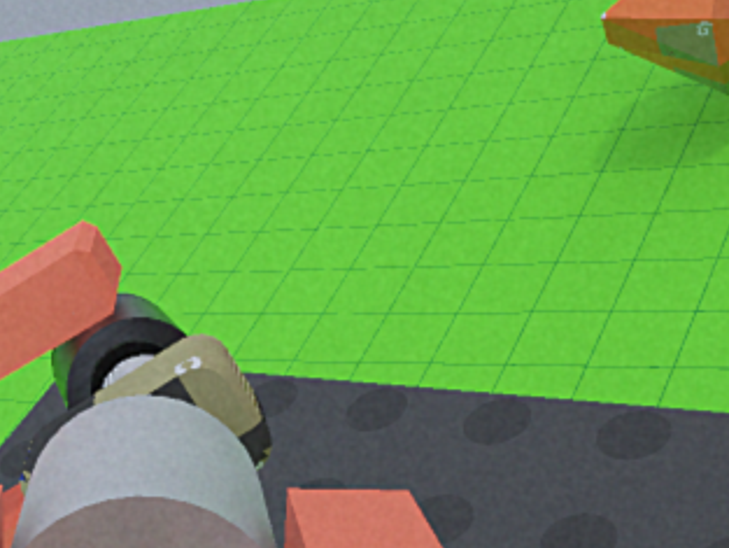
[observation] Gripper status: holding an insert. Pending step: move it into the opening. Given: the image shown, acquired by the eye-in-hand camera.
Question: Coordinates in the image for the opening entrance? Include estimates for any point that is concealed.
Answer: (138, 389)
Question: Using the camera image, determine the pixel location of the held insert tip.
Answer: (146, 400)
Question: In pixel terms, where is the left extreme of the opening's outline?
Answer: (90, 391)
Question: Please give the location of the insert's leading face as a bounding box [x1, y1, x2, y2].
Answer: [102, 357, 189, 442]
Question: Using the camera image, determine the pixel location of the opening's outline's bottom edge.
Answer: (138, 436)
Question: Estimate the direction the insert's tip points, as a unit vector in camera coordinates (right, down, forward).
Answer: [0.00, -0.35, 0.94]
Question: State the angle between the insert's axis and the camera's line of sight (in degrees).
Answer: 13.5 deg
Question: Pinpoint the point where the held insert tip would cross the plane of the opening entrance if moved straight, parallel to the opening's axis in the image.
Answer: (139, 390)
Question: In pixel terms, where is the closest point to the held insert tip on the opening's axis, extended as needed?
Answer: (145, 400)
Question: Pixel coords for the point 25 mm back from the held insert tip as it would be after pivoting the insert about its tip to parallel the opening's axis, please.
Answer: (178, 446)
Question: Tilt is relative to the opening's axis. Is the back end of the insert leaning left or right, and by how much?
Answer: Left, 9.3°
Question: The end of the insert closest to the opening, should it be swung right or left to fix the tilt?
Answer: It should be swung left.
